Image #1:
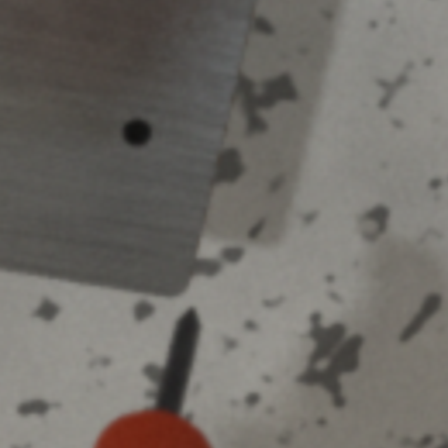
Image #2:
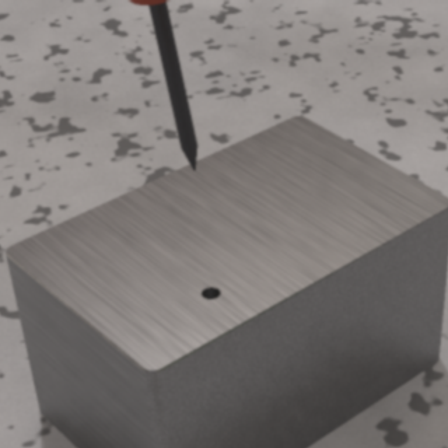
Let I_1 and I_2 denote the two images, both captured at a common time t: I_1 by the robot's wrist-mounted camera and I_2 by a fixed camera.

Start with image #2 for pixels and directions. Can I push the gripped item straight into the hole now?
No. Tilt the gripped item's rear end 7.3 degrees to the right and 7.1 degrees nearer to the camera, pivoting on its leading end. Move the gripped item 1 mm to the right and 8 mm further from the camera. Then guide it straight in.
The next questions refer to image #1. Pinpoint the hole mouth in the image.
(136, 133)
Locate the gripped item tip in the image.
(192, 307)
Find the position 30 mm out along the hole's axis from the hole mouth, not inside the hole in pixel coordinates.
(146, 241)
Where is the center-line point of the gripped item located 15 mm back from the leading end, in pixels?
(175, 377)
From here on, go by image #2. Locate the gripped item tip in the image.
(194, 170)
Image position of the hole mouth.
(211, 293)
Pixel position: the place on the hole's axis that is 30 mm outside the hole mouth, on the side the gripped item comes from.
(200, 155)
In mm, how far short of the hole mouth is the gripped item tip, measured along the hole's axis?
32 mm
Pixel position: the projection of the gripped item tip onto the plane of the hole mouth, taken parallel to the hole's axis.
(206, 322)
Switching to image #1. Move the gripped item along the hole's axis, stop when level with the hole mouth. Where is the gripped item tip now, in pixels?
(176, 184)
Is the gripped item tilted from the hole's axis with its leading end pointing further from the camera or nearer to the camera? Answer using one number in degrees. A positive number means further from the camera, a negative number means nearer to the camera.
1.3
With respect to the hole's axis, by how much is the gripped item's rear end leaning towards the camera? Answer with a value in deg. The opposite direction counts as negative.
1.3
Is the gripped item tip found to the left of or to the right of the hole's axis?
Right
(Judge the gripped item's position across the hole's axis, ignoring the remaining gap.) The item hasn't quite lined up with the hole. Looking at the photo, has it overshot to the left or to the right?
It has overshot to the right.
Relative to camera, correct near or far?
Near
